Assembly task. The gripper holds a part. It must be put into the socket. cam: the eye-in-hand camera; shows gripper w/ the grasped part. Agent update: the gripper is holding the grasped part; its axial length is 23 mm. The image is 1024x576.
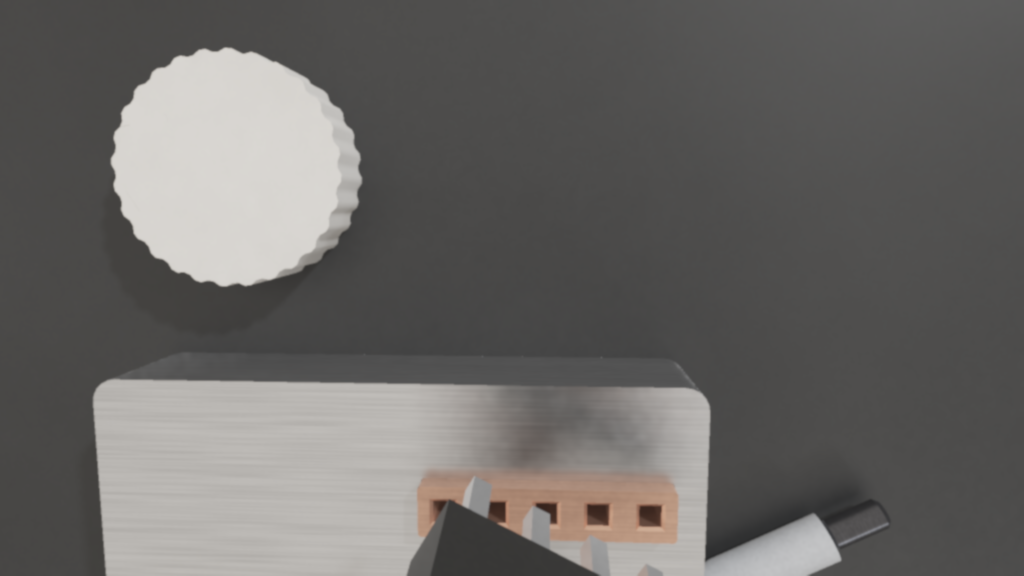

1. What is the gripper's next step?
Swing the part's rear end 11° toward the viewer, pivoting on its leading end. Turn it 29° anticlockwise, as seen from its rear end. Shift the part 6.2 mm to the left and 5.6 mm away from the viewer. Then push it straight in.

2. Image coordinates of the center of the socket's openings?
(546, 515)

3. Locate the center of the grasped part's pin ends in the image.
(593, 546)

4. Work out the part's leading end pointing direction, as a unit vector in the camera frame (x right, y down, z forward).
[0.06, -0.30, 0.95]
